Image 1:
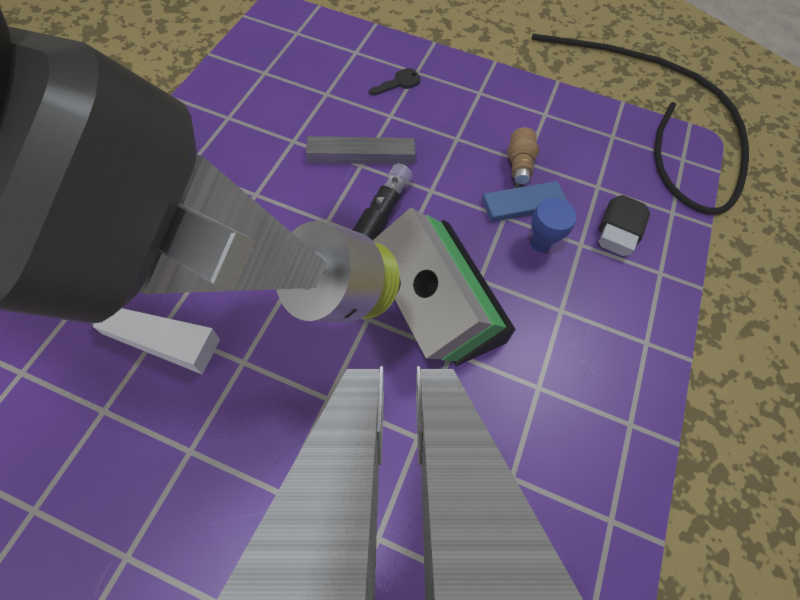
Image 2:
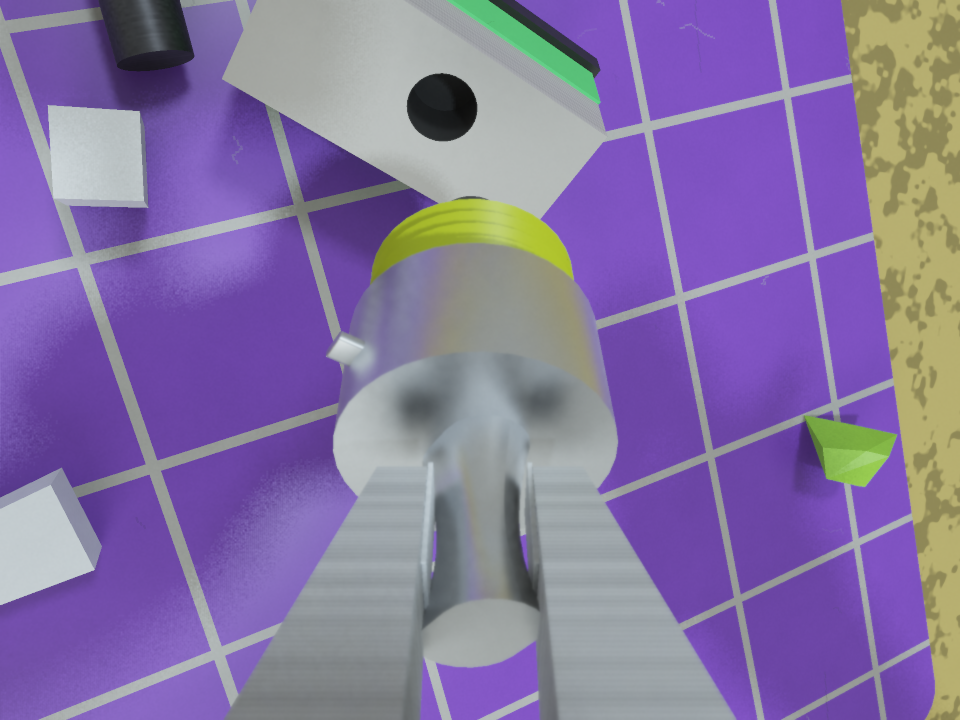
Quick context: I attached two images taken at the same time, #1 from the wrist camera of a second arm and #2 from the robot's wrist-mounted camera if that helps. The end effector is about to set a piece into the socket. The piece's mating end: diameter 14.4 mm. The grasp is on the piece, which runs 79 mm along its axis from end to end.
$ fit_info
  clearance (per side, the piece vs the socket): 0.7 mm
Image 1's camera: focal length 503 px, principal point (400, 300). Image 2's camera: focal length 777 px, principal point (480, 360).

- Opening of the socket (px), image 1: (425, 283)
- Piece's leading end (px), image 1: (388, 283)
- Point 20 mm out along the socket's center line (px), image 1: (406, 278)
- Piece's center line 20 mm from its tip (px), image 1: (363, 279)
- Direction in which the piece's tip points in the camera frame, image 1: [0.53, 0.07, 0.84]
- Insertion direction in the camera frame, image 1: [0.53, 0.12, 0.84]
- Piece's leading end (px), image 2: (471, 228)
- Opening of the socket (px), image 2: (442, 108)
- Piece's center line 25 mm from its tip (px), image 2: (472, 316)
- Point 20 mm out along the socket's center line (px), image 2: (438, 148)
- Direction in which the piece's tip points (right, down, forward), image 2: [-0.02, -0.69, 0.72]
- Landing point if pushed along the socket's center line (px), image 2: (472, 127)
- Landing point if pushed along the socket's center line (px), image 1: (432, 295)
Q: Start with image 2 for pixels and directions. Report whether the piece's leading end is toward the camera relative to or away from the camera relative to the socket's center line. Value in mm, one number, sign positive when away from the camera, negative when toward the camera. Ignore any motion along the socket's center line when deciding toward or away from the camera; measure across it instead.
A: 4
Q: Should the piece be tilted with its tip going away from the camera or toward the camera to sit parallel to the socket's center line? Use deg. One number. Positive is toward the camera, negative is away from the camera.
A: -3
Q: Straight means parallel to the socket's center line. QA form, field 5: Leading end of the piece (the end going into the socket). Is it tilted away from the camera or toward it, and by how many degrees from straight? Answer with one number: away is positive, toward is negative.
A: -3°
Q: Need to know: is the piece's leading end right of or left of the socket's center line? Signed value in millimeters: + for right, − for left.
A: 7
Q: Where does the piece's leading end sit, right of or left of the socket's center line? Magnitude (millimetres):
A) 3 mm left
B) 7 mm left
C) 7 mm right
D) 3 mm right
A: C
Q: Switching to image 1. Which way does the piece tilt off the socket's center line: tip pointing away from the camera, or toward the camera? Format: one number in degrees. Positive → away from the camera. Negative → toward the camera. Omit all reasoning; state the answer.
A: 1
